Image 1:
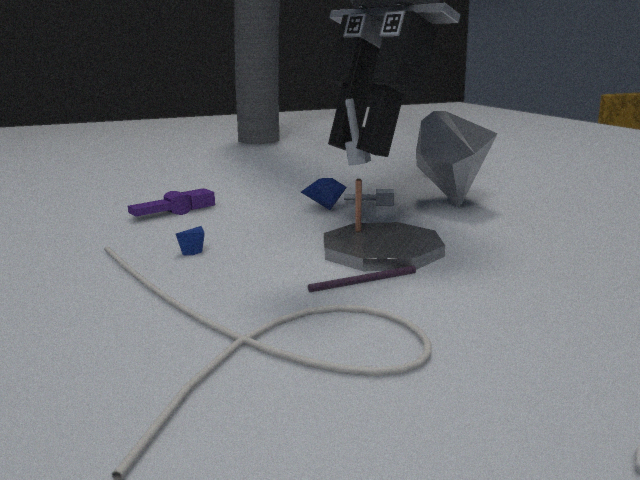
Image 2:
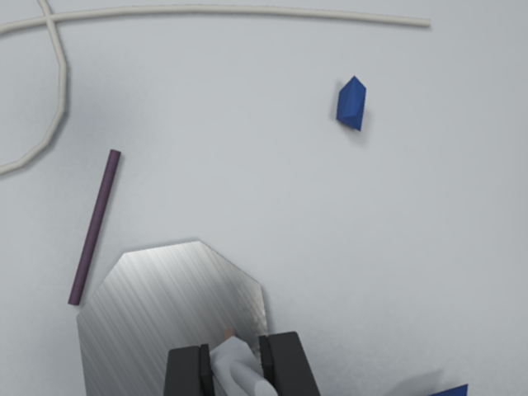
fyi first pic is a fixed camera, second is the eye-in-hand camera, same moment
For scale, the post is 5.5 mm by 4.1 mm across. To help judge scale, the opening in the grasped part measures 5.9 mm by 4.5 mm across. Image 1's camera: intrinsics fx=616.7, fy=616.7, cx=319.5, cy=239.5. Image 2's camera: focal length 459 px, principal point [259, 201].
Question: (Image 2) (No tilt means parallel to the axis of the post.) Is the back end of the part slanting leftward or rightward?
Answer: It slants rightward.
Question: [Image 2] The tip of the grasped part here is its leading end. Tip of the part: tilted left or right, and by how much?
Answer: Left by 11°
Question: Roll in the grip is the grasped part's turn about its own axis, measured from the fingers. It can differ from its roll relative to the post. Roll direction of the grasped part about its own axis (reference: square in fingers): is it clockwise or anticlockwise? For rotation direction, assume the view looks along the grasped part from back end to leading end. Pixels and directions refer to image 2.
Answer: anticlockwise
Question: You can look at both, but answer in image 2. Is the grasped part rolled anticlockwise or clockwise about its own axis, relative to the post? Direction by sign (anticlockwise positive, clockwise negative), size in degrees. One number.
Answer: 0
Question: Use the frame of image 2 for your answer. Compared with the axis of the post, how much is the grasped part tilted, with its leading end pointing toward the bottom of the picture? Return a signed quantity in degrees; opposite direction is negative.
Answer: +4
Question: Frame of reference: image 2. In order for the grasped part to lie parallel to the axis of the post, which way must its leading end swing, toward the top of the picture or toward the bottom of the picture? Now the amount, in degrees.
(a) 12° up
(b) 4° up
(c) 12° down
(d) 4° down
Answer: b
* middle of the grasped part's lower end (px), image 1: [360, 163]
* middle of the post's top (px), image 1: [358, 178]
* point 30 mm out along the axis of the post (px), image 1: [358, 136]
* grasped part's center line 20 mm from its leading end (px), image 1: [355, 134]
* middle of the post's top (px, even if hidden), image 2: [231, 354]
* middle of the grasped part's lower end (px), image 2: [229, 364]
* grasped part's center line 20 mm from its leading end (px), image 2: [243, 376]
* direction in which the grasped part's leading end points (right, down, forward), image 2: [-0.27, 0.16, 0.95]
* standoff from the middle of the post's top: 11.2 mm
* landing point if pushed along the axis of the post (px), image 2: [228, 356]
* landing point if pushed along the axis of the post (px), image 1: [360, 179]
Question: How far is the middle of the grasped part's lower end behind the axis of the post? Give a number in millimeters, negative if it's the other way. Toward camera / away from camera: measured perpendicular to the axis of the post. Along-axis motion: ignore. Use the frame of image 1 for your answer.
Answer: -0.4
